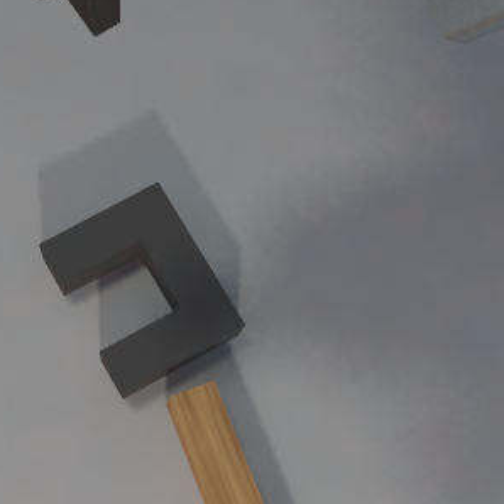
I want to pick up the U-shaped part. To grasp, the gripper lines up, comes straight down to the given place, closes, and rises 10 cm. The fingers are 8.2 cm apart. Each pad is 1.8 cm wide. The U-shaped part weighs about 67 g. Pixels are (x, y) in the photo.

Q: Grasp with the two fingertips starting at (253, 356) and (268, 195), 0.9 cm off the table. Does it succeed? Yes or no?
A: No
